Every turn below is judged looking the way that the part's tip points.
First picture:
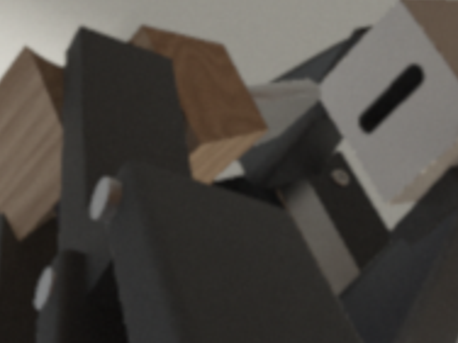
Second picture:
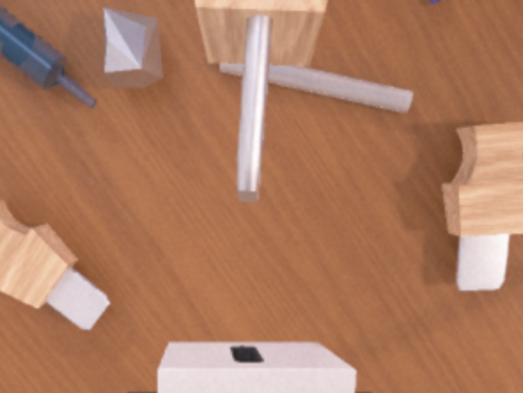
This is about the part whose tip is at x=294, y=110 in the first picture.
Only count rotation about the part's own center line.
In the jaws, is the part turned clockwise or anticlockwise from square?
clockwise
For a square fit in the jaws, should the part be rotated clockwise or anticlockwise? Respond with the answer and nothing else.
anticlockwise
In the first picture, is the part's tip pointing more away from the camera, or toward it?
away
